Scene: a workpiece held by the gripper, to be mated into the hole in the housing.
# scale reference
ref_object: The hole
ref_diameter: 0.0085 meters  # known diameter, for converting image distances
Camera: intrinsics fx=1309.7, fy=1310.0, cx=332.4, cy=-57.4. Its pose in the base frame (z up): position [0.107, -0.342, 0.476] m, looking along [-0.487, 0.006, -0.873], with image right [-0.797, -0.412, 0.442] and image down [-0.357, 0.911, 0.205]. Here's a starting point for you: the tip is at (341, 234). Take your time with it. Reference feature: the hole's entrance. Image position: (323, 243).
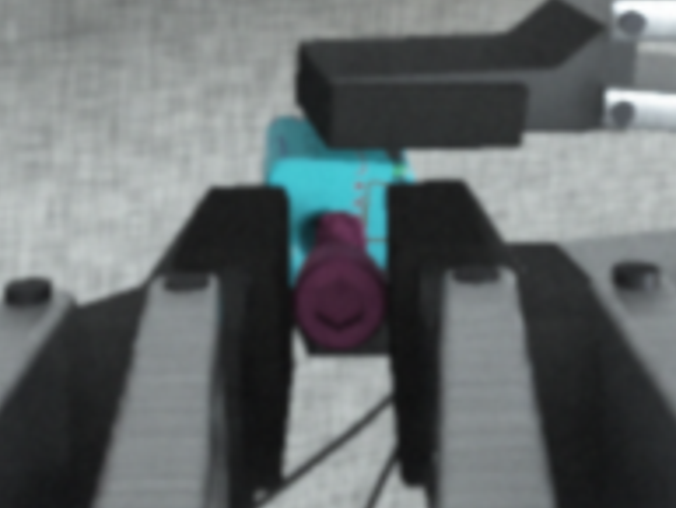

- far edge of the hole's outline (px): (326, 268)
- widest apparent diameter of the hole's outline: 54 px
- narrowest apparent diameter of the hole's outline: 50 px
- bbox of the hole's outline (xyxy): [296, 218, 350, 269]
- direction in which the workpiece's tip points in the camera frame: [0.01, -0.04, 1.00]
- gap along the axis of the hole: 2.0 mm
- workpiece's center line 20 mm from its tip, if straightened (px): (350, 292)
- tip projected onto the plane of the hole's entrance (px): (340, 228)

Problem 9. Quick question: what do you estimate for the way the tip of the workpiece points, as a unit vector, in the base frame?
[-0.48, -0.04, -0.88]

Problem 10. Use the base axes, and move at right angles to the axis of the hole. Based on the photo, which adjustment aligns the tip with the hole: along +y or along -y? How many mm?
3.2 mm +y

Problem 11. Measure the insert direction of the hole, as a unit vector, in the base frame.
[-0.37, -0.14, -0.92]

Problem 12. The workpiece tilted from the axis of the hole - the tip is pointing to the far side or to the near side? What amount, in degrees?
9° to the far side

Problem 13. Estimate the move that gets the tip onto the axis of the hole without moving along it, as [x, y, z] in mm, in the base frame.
[1.1, 3.2, -0.9]

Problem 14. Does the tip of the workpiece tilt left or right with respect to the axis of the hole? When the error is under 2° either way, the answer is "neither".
right

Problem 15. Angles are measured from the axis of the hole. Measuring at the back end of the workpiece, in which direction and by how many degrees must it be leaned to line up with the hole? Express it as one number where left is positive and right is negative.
-3°
